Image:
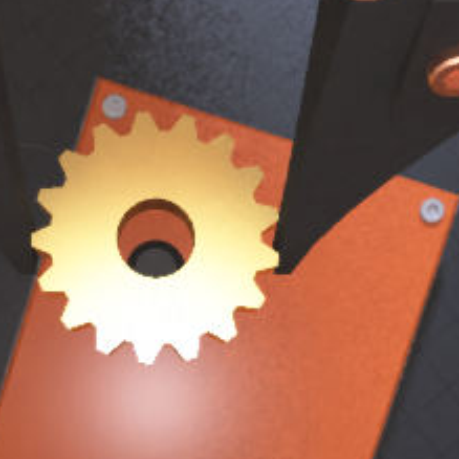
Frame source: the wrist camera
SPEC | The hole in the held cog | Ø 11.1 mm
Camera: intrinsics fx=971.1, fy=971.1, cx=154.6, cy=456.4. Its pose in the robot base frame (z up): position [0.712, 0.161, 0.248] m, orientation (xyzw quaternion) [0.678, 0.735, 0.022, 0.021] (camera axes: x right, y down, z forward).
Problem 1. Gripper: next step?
It's lined up and straight, so push it straight on.
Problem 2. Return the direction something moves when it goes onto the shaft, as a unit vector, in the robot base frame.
[0.00, 0.00, -1.00]
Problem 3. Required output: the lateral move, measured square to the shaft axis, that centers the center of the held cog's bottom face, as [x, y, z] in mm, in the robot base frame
[0.1, 0.0, 0.0]
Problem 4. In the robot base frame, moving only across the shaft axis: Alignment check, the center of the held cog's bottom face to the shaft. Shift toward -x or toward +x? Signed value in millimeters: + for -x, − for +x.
0
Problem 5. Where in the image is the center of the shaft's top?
[155, 269]
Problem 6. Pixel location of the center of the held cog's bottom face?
[155, 247]
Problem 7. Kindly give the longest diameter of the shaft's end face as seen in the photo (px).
42
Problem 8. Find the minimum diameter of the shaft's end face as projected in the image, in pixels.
41
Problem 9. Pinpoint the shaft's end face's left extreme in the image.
[135, 269]
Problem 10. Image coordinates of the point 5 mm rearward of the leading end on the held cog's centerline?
[155, 241]
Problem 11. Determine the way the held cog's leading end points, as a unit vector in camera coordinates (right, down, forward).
[0.00, -0.06, 1.00]
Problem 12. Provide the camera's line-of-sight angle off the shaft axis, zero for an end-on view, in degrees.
7
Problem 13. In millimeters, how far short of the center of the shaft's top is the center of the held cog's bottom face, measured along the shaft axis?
Can't tell exactly from nearly end-on: roughly 15 to 33 mm. A side view would help.
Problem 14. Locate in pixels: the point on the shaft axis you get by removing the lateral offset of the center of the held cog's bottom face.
[155, 247]
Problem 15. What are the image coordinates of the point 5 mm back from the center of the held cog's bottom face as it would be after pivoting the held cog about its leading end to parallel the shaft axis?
[155, 241]
